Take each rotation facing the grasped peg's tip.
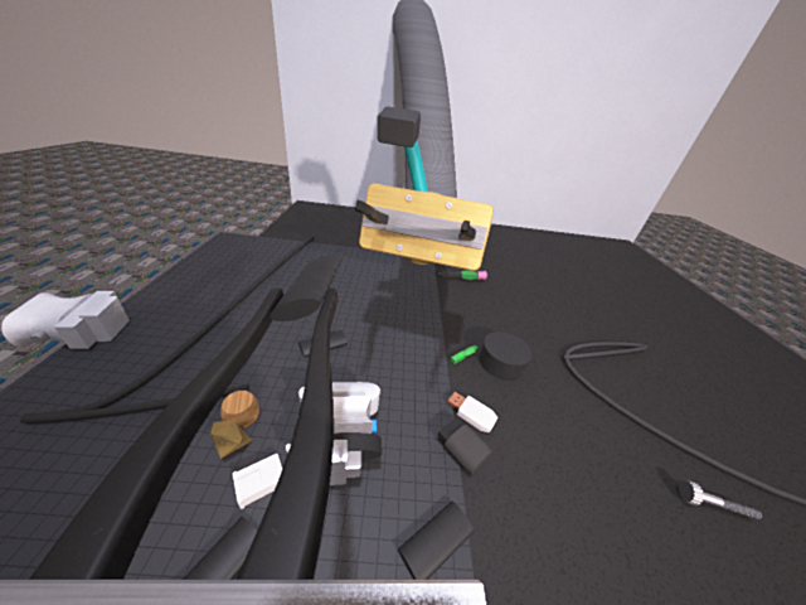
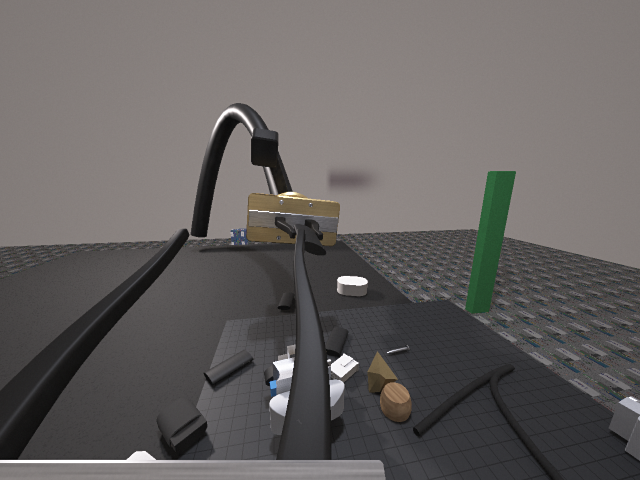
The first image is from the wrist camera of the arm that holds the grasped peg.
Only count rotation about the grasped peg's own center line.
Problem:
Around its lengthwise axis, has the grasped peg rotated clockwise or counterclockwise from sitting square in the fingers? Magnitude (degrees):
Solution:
Clockwise, 19 degrees

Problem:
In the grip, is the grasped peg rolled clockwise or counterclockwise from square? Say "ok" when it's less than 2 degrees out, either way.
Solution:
Clockwise
